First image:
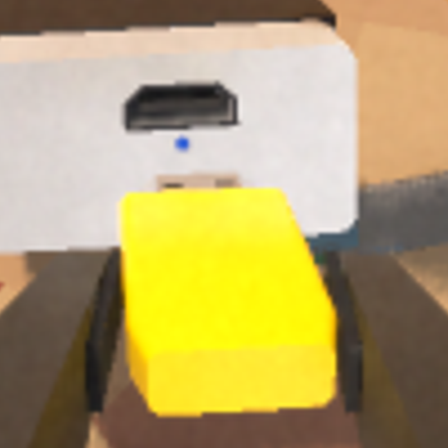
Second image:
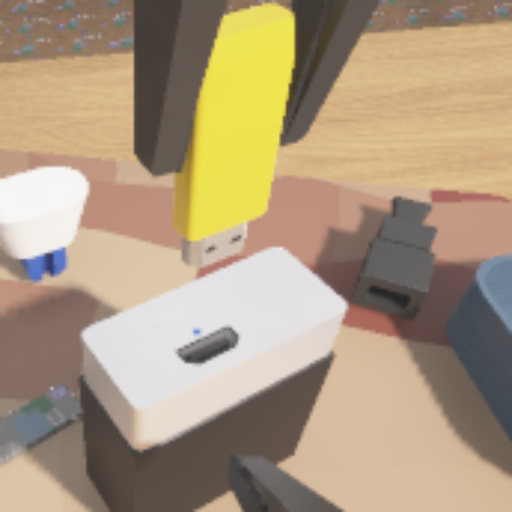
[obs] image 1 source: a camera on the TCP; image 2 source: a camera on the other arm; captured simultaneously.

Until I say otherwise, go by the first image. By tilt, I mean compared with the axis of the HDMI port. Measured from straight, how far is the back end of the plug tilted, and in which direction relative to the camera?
1.9°, away from the camera
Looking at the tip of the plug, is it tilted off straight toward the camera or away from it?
Toward
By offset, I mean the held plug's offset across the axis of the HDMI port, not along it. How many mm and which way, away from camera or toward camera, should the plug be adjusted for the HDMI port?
3.1 mm toward the camera.
